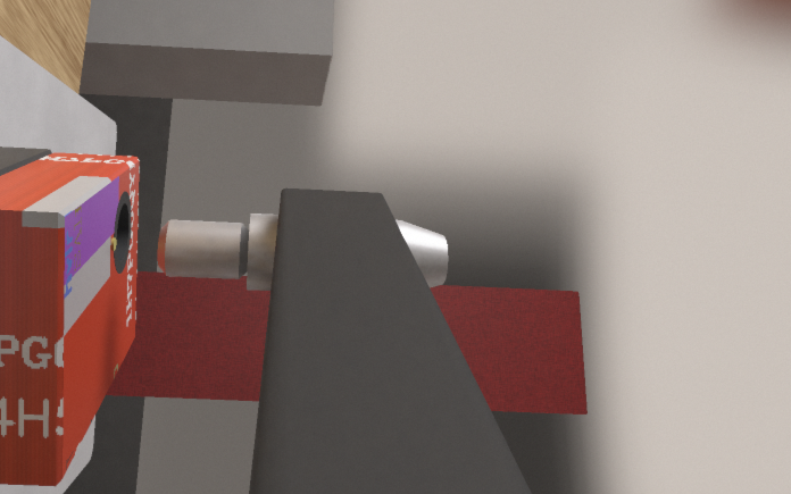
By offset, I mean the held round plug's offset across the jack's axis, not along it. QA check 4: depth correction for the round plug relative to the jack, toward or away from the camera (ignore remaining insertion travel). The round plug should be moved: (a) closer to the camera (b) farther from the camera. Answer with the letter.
b

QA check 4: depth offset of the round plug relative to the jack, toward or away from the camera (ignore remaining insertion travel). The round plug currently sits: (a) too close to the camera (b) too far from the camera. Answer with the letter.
a

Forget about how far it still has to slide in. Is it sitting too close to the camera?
Yes

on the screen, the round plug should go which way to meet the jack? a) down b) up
b
